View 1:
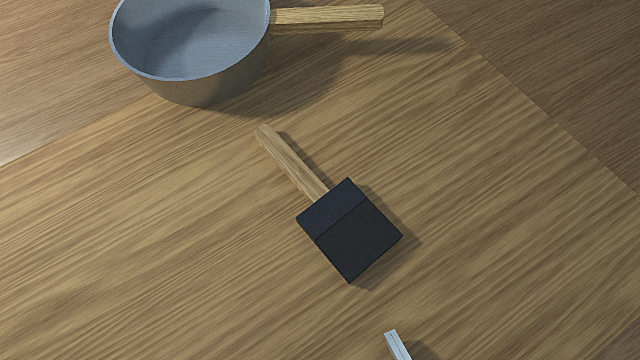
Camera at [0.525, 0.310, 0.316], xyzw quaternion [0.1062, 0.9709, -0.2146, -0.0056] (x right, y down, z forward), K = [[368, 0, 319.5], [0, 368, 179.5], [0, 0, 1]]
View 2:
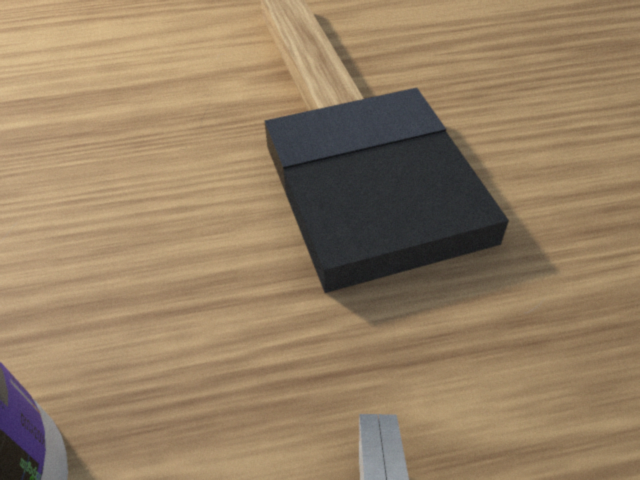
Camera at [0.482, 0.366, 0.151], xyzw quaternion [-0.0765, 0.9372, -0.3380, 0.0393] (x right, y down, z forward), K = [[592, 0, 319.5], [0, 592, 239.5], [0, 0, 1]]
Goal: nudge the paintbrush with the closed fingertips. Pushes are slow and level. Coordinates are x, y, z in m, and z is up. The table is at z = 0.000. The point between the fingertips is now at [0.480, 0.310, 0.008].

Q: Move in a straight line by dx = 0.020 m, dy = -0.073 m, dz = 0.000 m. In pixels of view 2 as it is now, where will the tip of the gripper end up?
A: [341, 210]

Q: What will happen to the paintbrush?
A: It slides along with almost no turn.

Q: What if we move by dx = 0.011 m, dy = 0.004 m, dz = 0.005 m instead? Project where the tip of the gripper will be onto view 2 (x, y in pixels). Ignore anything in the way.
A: [331, 438]

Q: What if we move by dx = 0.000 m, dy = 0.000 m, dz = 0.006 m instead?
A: [378, 427]
